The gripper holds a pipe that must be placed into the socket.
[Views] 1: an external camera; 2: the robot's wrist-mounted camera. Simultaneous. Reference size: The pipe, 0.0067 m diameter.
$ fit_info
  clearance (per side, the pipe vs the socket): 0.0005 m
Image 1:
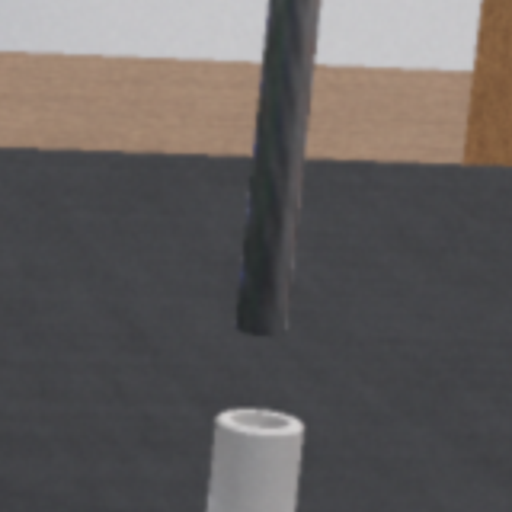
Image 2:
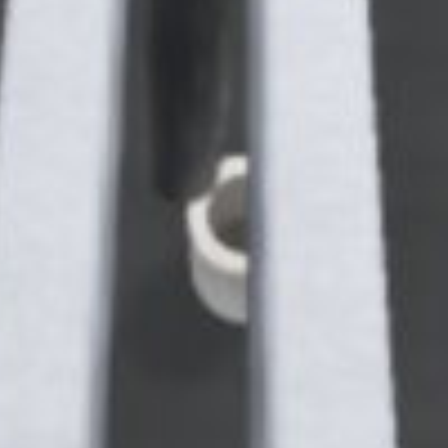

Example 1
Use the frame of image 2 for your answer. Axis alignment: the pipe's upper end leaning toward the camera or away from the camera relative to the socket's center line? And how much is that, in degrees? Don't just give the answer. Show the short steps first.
If it were straight, the pipe would be seen about 17° from end-on
It's seen about 16° from end-on
Its upper end leans 17 - 16 = 1° toward the camera, so its lower end points away from the camera
Answer: Toward, 1°

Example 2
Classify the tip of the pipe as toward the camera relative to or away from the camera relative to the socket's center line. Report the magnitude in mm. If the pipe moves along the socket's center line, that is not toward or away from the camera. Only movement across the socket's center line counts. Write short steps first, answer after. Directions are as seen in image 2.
Image 2: lower end at x=183, y=167, socket at x=246, y=213
Image 1: lower end at x=261, y=329, socket at x=259, y=420
Let g be the gap along the axis, d the offset away from image 2's camera, and s the offset to the right in image 2
s ≈ -5.5 mm
In image 2 it looks 4.1 mm out along the axis: 0.27 g + 0.96 d + 0.04 s = 4.1
In image 1 it looks 11.7 mm out along the axis: 0.97 g + 0.11 d - 0.22 s = 11.7
Solving: g = 10.6 mm, d = 1.5 mm
Answer: Away, 1.5 mm

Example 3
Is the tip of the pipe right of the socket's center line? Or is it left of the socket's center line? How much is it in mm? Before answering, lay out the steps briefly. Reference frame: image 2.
Lower end at x=183, y=167, socket at x=246, y=213
Gap along the axis ≈ 10.6 mm
Pushed straight in, it lands at x=187, y=201
Its miss has a component of 58.5 px left
Scale that way ≈ 10.58 px/mm
Offset = 58.5 / 10.58 = 5.5 mm
Answer: Left, 5.5 mm

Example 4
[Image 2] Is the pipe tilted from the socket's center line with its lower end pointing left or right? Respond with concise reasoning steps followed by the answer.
Lower end at x=183, y=167
30 mm back along its center line: x=186, y=60
If it were straight, that would be at x=173, y=56
The difference has a component of 13.1 px right
At about 12.54 px/mm, that's 13.1 / 12.54 = 1.0 mm
Its upper end leans asin(1.0 / 30) = 2° that way, so its lower end points left
Answer: Left
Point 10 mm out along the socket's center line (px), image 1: x=267, y=345
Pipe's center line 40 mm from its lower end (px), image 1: x=292, y=23
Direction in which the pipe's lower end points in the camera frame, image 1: [-0.07, 0.95, 0.32]
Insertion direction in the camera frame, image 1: [-0.07, 0.96, 0.28]
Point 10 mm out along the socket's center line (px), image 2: x=245, y=182
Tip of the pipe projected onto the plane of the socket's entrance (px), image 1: x=253, y=409
